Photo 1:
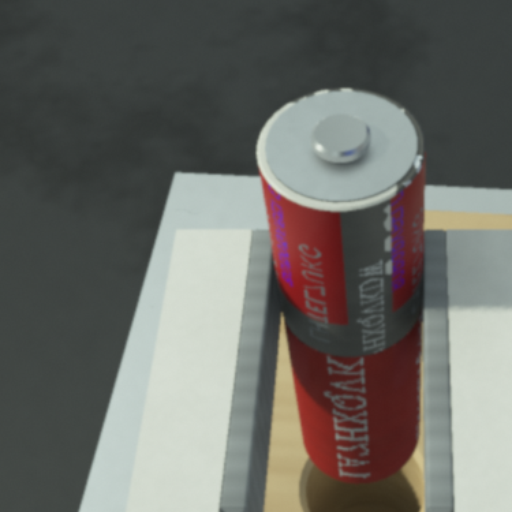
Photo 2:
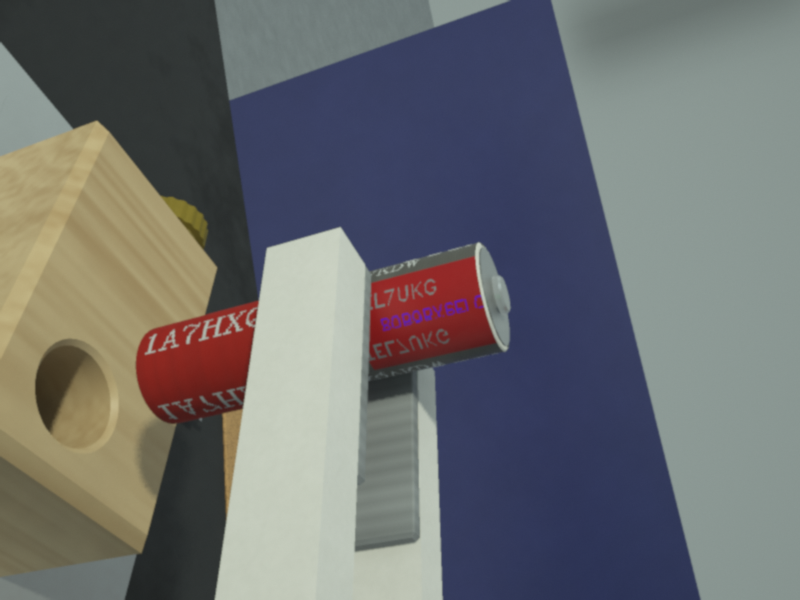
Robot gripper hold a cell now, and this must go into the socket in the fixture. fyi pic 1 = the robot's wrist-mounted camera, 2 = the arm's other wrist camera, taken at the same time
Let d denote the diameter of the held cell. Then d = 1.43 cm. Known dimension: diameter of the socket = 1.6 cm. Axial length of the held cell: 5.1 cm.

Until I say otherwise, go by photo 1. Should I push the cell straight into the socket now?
Yes. It's lined up and straight, so push it straight in.
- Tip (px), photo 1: (361, 430)
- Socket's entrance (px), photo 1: (365, 486)
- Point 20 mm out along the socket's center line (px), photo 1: (359, 410)
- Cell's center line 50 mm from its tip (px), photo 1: (341, 143)
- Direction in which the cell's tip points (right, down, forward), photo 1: [0.00, 0.63, 0.78]
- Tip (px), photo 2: (165, 375)
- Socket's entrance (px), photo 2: (79, 395)
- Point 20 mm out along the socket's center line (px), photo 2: (191, 367)
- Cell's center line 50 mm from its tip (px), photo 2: (495, 296)
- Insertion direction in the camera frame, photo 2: [-0.93, 0.23, 0.29]
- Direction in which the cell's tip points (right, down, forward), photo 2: [-0.93, 0.23, 0.29]
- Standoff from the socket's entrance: 15.6 mm
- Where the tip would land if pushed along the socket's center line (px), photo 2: (79, 396)
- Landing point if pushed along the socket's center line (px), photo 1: (365, 488)
